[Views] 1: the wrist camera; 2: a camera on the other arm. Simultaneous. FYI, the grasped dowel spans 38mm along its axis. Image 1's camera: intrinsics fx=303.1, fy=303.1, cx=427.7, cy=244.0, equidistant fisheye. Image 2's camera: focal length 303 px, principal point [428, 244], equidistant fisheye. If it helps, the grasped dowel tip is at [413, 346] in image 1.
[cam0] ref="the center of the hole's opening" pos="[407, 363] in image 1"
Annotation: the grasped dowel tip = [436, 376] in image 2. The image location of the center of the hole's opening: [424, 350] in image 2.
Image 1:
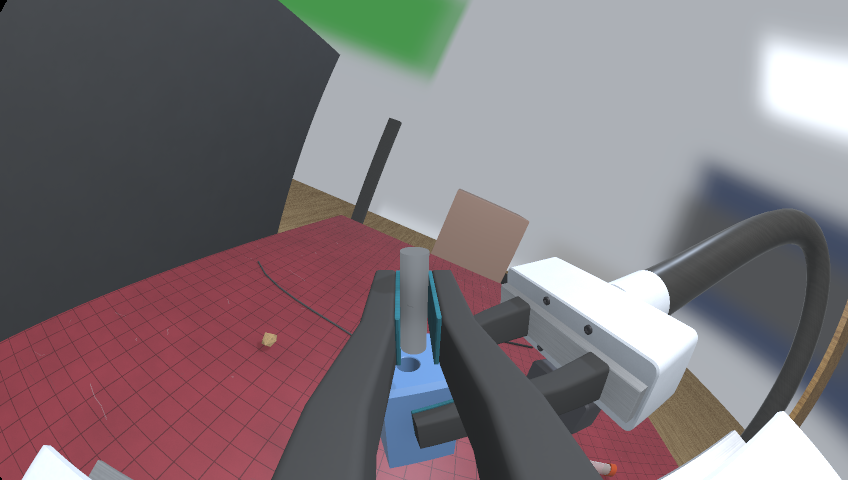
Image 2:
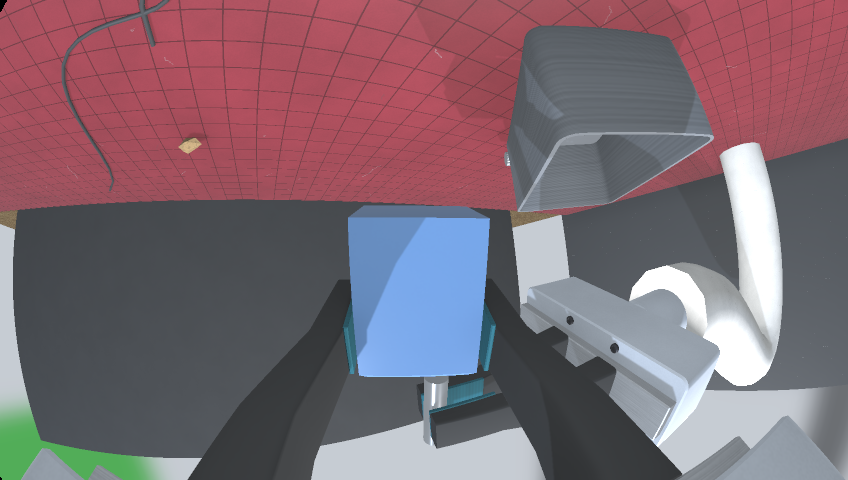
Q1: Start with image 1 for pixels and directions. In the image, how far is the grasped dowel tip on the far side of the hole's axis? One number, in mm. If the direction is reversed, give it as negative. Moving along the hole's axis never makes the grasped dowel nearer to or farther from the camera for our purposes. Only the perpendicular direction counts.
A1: -4
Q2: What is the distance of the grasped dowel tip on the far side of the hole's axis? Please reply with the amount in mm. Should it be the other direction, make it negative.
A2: -4
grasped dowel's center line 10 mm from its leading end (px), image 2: [435, 395]
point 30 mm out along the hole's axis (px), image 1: [407, 298]
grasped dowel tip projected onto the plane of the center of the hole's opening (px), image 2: [437, 351]
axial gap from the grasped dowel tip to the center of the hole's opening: 12 mm
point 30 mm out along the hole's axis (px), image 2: [423, 408]
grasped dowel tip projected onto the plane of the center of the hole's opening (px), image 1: [413, 370]
